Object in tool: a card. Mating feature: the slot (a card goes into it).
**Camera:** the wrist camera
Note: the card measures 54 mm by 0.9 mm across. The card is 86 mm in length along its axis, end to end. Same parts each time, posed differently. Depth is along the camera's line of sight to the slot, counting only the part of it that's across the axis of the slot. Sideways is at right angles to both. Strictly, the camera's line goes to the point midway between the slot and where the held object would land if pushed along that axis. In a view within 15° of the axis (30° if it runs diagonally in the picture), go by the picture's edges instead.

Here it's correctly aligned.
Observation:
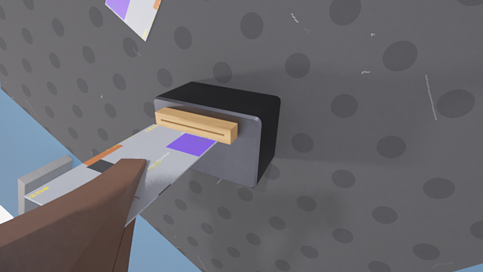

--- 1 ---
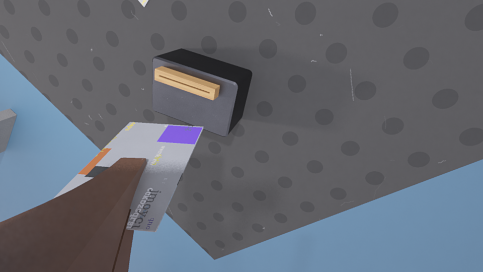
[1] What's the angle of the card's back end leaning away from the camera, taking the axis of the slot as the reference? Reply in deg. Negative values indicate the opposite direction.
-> -9
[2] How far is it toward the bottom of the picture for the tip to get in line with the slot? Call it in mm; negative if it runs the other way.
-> -19.7
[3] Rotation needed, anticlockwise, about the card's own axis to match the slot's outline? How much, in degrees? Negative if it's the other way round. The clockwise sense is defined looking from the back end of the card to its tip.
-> -11
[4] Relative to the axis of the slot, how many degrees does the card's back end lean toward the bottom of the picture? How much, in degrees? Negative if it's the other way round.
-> 10

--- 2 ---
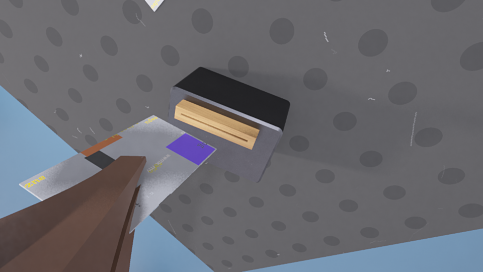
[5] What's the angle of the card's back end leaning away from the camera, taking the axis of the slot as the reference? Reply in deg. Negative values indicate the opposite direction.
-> 0
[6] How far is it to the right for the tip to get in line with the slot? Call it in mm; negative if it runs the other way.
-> 15.0
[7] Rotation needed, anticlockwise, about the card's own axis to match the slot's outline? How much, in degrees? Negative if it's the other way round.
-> -1
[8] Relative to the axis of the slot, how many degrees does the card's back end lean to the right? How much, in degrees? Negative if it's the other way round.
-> -10

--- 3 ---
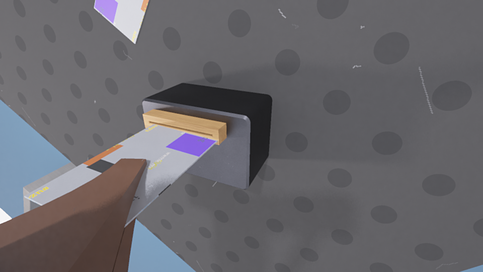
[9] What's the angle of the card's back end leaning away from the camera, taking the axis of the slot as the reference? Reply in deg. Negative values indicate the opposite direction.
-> 0
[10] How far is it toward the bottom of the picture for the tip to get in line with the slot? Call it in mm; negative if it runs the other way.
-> -4.1
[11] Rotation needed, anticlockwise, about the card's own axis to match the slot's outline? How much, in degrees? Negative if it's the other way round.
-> 2
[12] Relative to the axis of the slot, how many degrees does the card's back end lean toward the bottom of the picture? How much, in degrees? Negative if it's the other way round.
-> 0

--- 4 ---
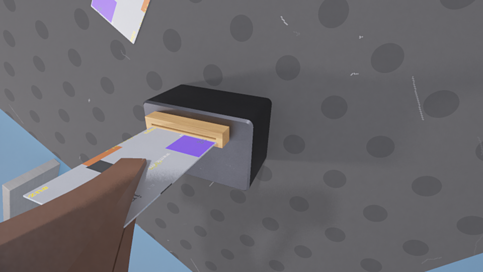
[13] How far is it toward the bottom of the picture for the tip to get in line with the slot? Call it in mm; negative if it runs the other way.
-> -1.9
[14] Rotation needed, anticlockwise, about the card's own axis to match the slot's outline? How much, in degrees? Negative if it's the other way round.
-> 0
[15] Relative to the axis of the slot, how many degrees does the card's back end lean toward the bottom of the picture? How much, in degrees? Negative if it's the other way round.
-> -2
